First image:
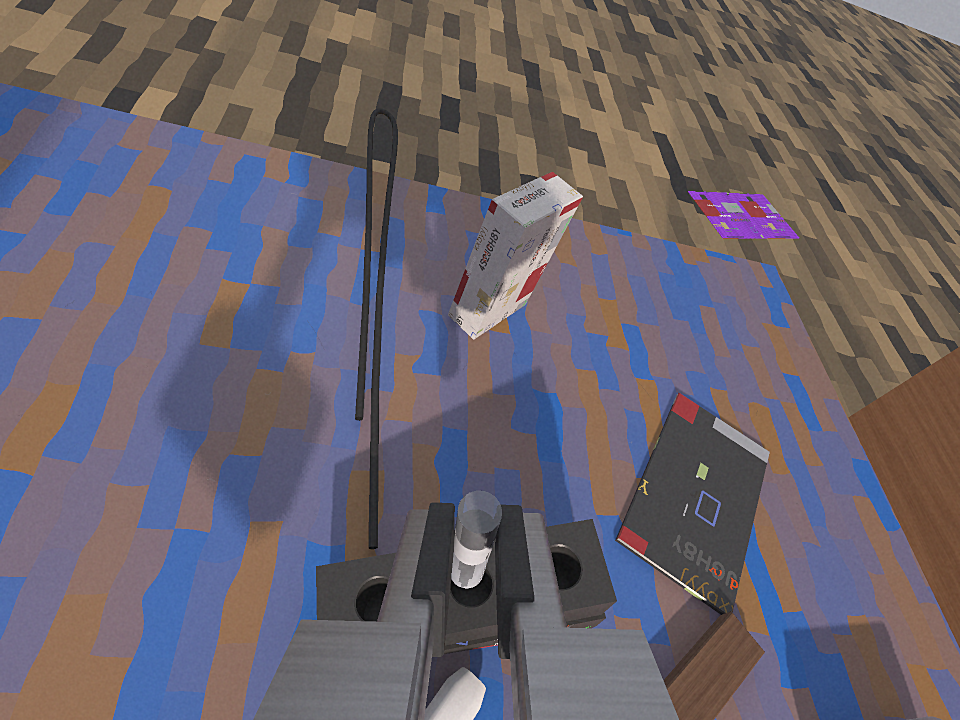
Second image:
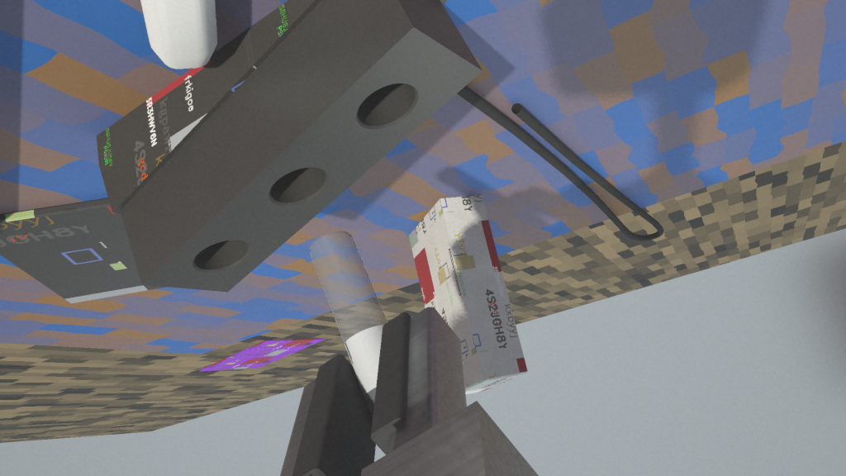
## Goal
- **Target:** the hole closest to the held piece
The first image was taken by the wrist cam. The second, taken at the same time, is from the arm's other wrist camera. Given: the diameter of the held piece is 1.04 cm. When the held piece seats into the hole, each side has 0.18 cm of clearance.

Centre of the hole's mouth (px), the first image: (471, 583)
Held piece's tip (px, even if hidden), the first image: (466, 571)
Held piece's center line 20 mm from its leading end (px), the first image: (471, 550)
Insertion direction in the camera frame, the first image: [-0.04, 0.57, 0.82]
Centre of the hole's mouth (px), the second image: (299, 187)
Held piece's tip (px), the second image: (329, 241)
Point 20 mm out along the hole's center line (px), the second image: (328, 255)
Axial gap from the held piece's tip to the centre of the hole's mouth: 17 mm
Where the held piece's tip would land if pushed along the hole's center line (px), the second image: (304, 181)
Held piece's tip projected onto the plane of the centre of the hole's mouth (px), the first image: (465, 584)
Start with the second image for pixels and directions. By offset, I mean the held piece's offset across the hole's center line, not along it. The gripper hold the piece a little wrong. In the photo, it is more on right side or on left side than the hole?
Right side
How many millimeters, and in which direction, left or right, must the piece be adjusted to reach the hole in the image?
2 mm, left
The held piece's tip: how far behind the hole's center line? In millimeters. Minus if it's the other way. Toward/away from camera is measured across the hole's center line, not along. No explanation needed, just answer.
-1
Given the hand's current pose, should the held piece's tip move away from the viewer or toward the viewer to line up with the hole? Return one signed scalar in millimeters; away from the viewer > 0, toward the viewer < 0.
1
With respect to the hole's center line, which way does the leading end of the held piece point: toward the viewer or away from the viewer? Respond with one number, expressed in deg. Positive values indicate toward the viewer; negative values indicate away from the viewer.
3
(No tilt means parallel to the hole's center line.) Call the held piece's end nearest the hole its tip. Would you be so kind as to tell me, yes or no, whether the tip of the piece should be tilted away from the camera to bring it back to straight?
Yes
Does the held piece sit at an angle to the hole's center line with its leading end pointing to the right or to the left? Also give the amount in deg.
1° right
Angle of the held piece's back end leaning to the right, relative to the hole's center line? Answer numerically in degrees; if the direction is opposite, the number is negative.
-1
